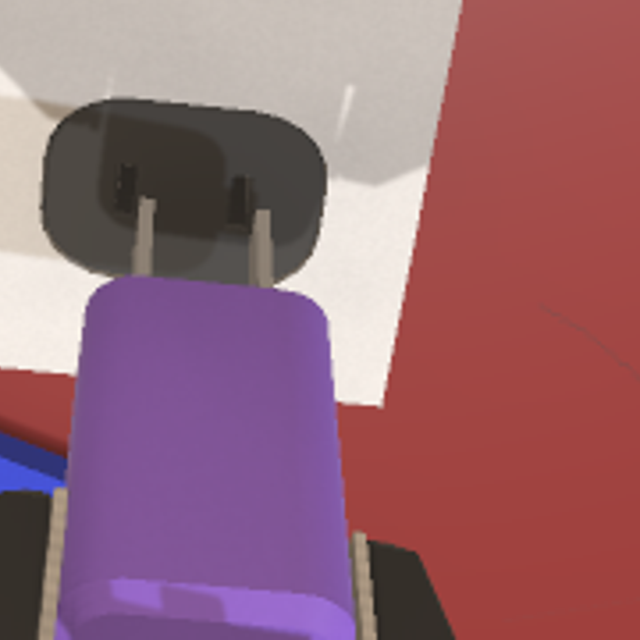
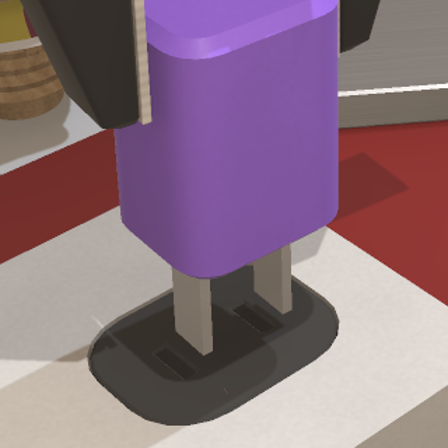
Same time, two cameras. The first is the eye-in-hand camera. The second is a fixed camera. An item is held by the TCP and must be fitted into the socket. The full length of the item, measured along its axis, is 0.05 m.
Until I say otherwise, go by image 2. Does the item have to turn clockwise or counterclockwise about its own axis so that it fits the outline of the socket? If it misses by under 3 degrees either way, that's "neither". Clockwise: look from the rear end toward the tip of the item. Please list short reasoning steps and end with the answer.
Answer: Across its tip, its midline runs from (189, 345) to (277, 300)
Matched to the socket, that would run from (190, 346) to (276, 299)
So it's rolled about 1° clockwise
Final answer: neither
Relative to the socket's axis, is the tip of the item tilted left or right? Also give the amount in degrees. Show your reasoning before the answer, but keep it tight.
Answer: Tip at (234, 322)
30 mm back along its center line: (226, 130)
If it were straight, that would be at (215, 130)
The difference has a component of 11.6 px right
At about 8.22 px/mm, that's 11.6 / 8.22 = 1.4 mm
Its rear end leans asin(1.4 / 30) = 3° that way, so its tip points left
Final answer: 3 degrees left
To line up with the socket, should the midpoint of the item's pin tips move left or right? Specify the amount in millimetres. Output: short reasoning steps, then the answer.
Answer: Tip at (234, 322), socket at (214, 338)
Gap along the axis ≈ 2.1 mm
Pushed straight in, it lands at (235, 335)
Its miss has a component of 21.2 px right
Scale that way ≈ 7.64 px/mm
Offset = 21.2 / 7.64 = 2.8 mm
Final answer: 2.8 mm left
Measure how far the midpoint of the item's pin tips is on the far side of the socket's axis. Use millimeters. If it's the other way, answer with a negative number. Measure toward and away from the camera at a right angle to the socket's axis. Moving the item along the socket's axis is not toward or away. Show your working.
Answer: Image 2: tip at (234, 322), socket at (214, 338)
Image 1: tip at (201, 223), socket at (182, 197)
Let g be the gap along the axis, d the offset away from image 2's camera, and s the offset to the right in image 2
s ≈ 2.8 mm
In image 2 it looks 1.7 mm out along the axis: 0.77 g + 0.64 d - 0.01 s = 1.7
In image 1 it looks 2.6 mm out along the axis: 0.66 g - 0.61 d + 0.43 s = 2.6
Solving: g = 2.2 mm, d = 0.1 mm
Final answer: 0.1
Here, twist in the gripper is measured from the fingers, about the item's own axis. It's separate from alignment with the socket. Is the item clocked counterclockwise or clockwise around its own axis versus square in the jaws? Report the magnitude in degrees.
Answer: 5 degrees counterclockwise
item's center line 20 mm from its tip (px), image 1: (200, 375)
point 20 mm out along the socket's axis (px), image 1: (172, 339)
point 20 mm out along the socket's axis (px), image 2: (201, 214)
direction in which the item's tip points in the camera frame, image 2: [-0.02, 0.88, 0.47]
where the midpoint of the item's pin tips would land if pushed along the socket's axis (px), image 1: (202, 209)
